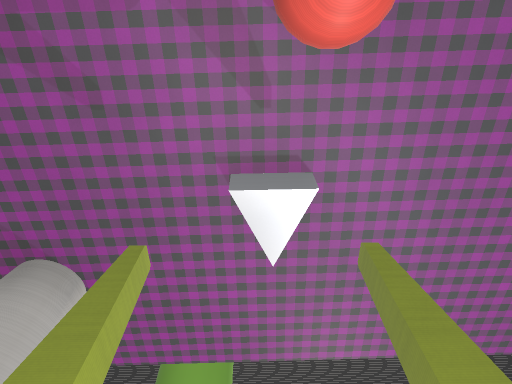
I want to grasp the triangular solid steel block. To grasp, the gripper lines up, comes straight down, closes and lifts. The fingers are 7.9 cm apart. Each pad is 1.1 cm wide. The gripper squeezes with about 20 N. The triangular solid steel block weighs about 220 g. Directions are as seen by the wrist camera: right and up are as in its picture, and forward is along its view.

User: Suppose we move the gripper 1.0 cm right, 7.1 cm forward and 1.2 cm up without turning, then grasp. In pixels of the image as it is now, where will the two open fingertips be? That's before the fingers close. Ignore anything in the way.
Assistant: (204, 210) and (336, 209)

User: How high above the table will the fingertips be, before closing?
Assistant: 1.0 cm

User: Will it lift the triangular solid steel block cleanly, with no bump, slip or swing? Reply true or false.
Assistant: true
